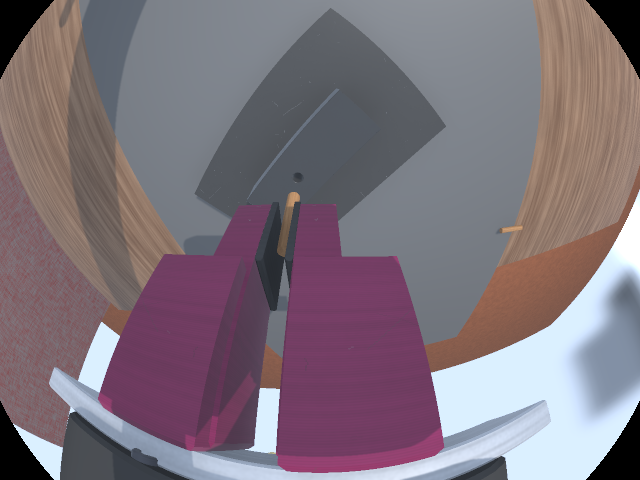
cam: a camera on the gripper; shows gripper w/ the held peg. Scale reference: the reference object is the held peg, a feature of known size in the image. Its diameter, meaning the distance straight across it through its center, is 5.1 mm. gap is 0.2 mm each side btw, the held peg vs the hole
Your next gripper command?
Tilt the held peg's rear end 3° nearer to the camera, pivoting on its tip. Shift the held peg 2 mm further from the camera. Then slide it straight in.
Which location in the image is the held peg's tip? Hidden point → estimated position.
(293, 197)
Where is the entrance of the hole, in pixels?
(297, 177)
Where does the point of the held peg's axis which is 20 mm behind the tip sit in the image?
(288, 229)
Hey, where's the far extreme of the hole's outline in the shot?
(296, 182)
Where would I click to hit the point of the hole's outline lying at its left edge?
(292, 176)
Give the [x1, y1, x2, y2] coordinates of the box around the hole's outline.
[292, 172, 303, 182]
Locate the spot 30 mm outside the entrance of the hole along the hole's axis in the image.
(291, 210)
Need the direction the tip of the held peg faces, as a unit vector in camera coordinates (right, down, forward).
[0.00, -0.69, 0.72]
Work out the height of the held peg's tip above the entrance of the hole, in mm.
24
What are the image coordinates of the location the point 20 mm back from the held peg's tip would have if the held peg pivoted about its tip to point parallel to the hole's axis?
(288, 227)
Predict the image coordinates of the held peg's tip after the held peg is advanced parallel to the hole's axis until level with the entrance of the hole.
(298, 173)
